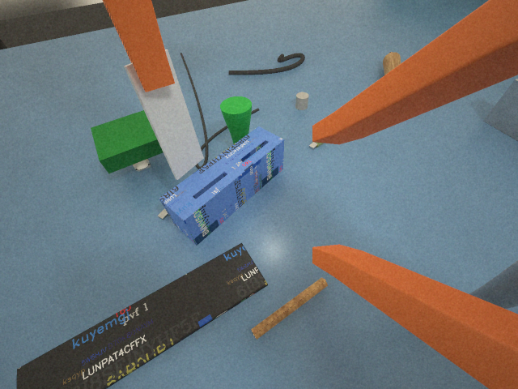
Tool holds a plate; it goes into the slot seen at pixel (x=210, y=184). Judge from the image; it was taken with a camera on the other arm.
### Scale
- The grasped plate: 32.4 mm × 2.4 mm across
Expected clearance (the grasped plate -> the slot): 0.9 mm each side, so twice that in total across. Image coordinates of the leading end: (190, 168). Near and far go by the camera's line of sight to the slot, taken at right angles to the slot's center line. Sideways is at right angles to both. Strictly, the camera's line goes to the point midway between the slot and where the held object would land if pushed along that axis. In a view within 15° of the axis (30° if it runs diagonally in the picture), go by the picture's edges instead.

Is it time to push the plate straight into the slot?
Not yet. Swing the plate's rear end 9° toward the viewer, pivoting on its leading end. Twist it 10° clockwise, as seen from its rear end. Move the plate 11.2 mm to the right and 23.4 mm toward the viewer. Then push it straight in.

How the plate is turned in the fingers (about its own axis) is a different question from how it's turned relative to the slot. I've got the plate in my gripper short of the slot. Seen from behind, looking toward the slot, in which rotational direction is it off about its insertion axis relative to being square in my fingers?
Counter-clockwise

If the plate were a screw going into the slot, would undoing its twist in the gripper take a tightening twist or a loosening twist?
It would take a tightening twist of 29 degrees.
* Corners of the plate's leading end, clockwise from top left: (175, 179), (202, 157), (203, 158), (177, 180)
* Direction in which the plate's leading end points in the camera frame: [0.12, 0.72, 0.68]
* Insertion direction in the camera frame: [0.05, 0.62, 0.78]
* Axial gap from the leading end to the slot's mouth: 1.5 mm
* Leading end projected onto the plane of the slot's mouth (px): (190, 169)
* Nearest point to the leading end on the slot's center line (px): (210, 183)
